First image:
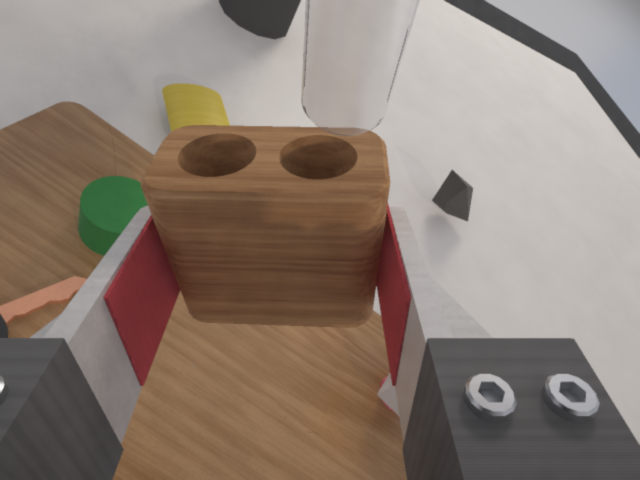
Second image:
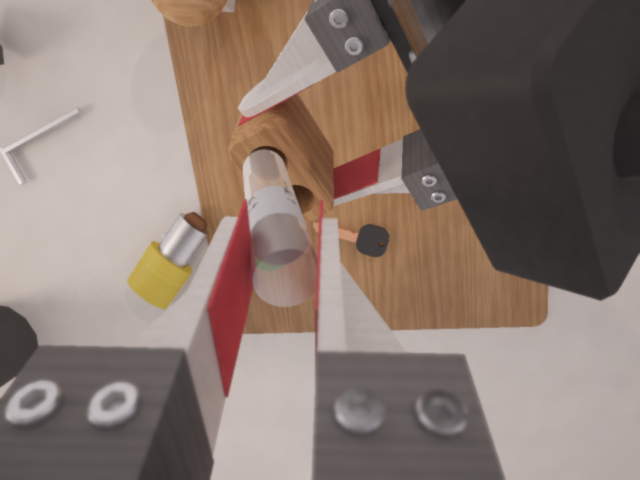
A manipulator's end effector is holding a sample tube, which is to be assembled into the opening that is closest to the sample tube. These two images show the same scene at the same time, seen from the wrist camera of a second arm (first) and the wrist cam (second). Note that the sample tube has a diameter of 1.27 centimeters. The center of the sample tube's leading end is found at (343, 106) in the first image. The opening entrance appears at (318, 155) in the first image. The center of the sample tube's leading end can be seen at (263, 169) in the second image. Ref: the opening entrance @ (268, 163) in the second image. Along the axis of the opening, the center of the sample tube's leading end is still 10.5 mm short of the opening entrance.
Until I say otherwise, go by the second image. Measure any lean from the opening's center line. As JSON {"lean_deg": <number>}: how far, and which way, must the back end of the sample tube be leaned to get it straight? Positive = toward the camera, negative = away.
{"lean_deg": -16.3}
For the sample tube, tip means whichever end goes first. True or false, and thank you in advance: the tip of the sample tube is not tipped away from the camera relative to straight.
False
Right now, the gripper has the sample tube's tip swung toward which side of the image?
Left
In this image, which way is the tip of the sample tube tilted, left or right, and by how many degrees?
Left, 8.2 degrees
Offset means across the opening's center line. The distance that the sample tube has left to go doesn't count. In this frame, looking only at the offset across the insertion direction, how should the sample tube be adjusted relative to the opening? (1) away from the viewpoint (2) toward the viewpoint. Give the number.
1
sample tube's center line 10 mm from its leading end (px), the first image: (353, 47)
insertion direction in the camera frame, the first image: [0.01, 0.71, 0.71]
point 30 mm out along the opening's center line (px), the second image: (255, 222)
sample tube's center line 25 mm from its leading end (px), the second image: (271, 202)
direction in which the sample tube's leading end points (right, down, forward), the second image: [-0.19, -0.48, 0.86]
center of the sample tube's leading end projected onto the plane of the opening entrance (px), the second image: (267, 150)
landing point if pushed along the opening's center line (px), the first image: (341, 165)
